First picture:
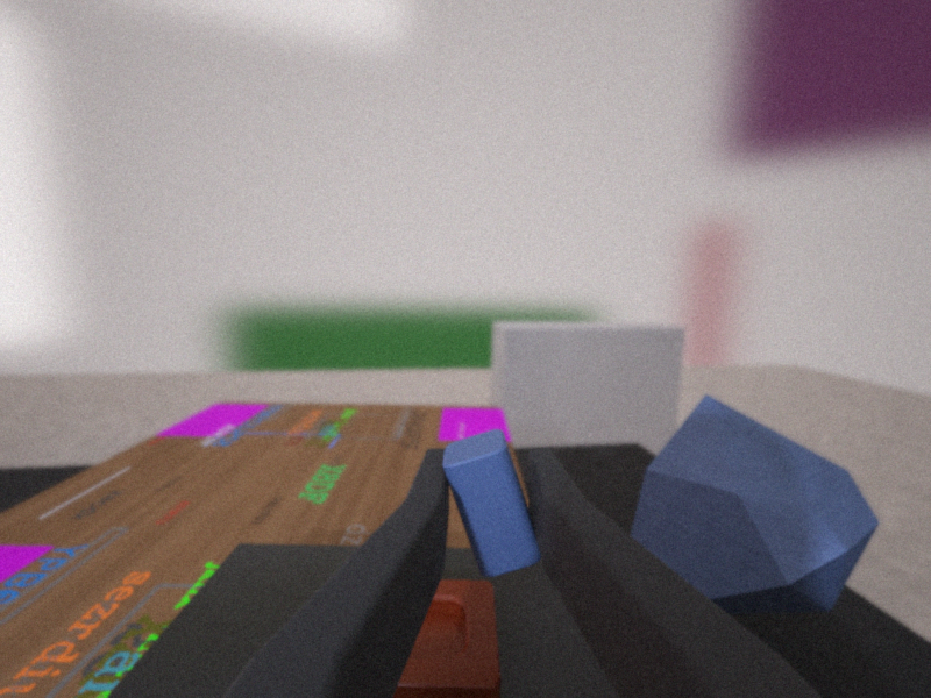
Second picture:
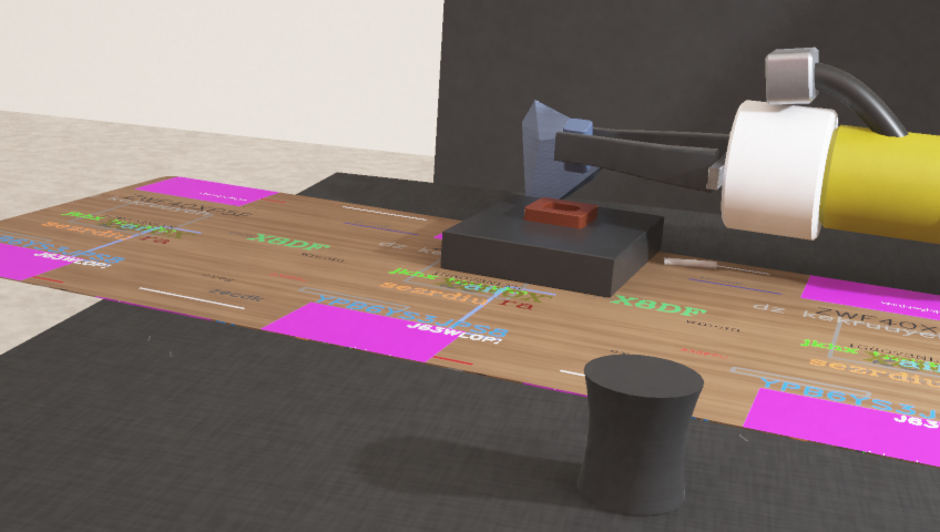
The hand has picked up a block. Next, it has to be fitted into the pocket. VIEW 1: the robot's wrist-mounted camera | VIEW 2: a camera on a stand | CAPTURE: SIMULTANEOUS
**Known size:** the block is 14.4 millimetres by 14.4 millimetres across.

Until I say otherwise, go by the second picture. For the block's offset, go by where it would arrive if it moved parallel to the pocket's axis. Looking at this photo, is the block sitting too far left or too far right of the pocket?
It's sitting too far right.
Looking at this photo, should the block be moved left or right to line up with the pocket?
It should be moved left.
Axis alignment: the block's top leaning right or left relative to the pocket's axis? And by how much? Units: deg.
Left, 5°
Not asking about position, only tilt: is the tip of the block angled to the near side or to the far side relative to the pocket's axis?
Far side
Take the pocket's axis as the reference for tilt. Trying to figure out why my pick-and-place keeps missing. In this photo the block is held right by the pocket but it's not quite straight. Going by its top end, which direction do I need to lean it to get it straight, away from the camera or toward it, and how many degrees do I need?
Away from the camera, 18°
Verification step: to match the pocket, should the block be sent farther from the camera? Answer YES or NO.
NO
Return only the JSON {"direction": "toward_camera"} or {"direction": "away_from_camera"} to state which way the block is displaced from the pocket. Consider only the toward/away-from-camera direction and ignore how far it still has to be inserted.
{"direction": "away_from_camera"}
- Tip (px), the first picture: (509, 553)
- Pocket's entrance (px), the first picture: (425, 623)
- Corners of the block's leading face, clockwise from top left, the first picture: (481, 544), (533, 529), (542, 562), (482, 579)
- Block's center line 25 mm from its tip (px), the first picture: (476, 454)
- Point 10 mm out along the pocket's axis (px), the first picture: (425, 586)
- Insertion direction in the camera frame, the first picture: [-0.02, 0.99, 0.15]
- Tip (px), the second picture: (577, 166)
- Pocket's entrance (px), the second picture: (561, 206)
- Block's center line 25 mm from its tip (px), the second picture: (577, 128)
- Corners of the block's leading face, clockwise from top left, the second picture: (570, 159), (592, 162), (585, 173), (563, 170)
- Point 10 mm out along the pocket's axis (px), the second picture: (563, 189)
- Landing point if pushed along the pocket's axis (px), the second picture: (574, 200)
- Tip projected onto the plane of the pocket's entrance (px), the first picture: (506, 630)
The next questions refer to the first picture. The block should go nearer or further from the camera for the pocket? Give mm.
Further, 1 mm.
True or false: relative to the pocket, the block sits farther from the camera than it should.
False
